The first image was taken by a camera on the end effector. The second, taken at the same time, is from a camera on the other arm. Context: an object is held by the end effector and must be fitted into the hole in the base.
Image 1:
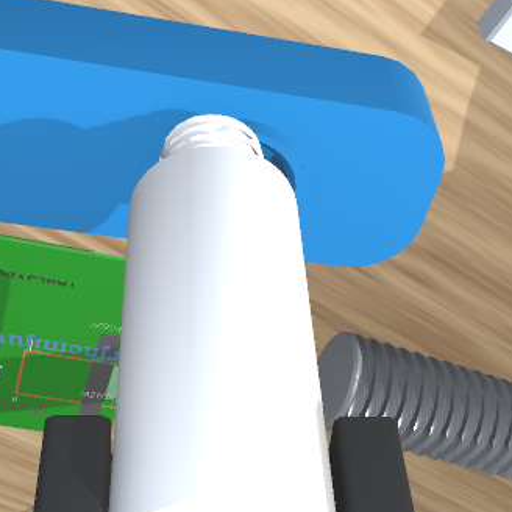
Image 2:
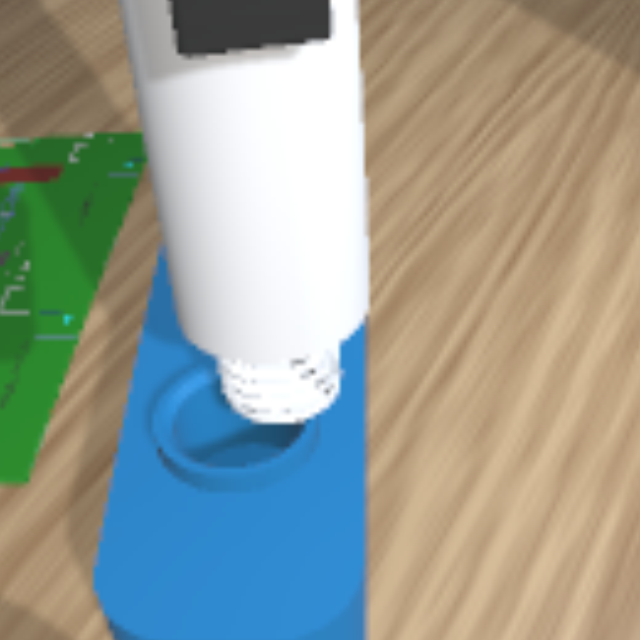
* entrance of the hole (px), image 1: (234, 188)
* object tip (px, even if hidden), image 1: (211, 154)
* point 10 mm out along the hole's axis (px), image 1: (237, 228)
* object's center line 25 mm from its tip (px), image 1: (214, 261)
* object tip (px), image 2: (282, 385)
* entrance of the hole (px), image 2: (235, 413)
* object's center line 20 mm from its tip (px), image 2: (268, 266)
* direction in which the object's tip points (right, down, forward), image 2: [0.07, 0.63, 0.78]
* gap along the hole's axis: 0.2 mm
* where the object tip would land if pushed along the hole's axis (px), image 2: (282, 386)
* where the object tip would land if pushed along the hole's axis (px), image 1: (211, 153)
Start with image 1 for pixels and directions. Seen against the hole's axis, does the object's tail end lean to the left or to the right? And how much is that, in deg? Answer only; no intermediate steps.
0°
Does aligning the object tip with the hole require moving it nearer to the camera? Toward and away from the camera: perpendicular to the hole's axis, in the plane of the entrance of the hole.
no
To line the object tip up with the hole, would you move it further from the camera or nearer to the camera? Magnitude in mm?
7.0 mm further
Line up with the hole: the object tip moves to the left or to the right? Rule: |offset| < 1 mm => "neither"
right
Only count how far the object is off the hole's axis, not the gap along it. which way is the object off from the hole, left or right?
left
